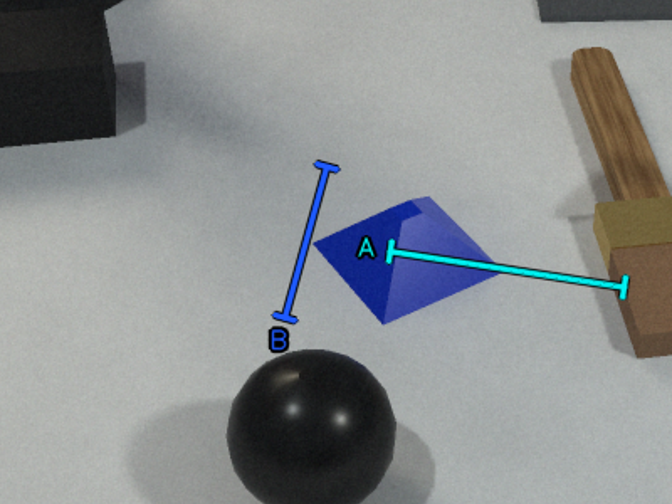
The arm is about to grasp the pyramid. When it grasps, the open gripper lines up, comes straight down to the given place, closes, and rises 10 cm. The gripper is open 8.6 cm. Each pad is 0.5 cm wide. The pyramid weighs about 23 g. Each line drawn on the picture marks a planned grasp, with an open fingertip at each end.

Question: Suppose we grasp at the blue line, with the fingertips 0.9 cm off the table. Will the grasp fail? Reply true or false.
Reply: true
